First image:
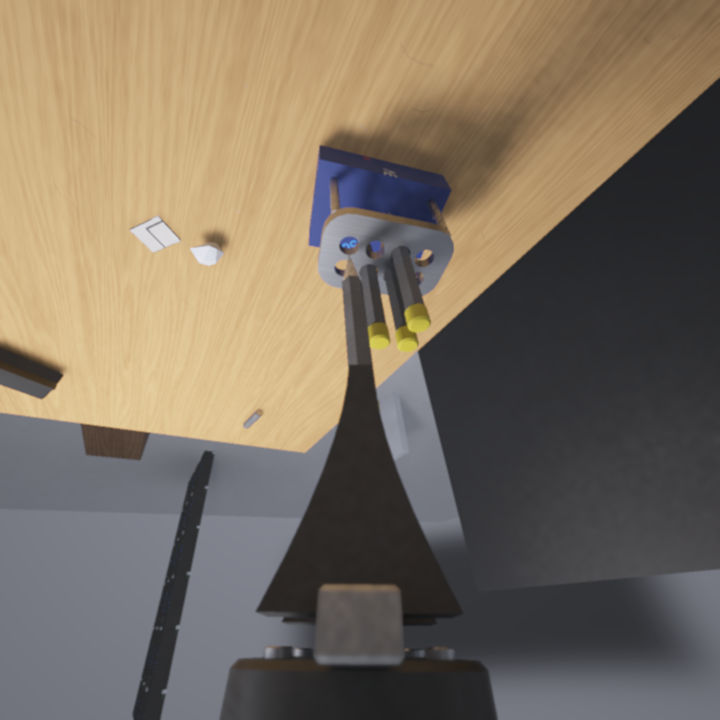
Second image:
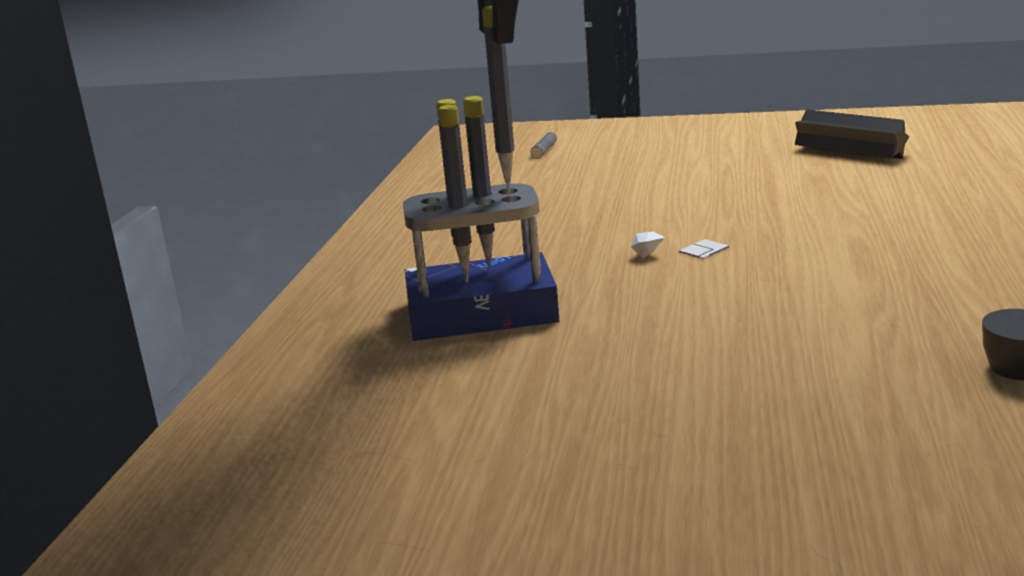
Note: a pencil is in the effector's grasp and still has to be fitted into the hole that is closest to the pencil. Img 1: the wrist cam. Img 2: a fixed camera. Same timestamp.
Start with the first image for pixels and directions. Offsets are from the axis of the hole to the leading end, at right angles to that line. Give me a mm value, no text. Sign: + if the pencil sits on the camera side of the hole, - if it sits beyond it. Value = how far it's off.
-4

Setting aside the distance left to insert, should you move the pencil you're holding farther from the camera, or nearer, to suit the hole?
Nearer

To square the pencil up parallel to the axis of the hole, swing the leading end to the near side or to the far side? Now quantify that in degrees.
0°
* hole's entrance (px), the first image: [349, 245]
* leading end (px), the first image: [349, 255]
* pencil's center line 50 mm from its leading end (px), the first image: [356, 324]
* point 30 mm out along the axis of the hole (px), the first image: [353, 282]
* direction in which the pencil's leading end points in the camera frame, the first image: [-0.08, -0.79, 0.61]
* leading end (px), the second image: [508, 192]
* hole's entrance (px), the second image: [511, 199]
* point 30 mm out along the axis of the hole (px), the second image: [506, 144]
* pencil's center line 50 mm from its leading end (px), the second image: [500, 100]
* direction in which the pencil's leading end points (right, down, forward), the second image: [0.09, 0.92, 0.38]
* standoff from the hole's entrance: 3 mm
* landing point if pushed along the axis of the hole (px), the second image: [509, 197]
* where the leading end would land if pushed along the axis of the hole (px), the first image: [348, 252]

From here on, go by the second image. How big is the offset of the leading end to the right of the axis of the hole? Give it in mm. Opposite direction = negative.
-1

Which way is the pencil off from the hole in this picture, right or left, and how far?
Left, 1 mm
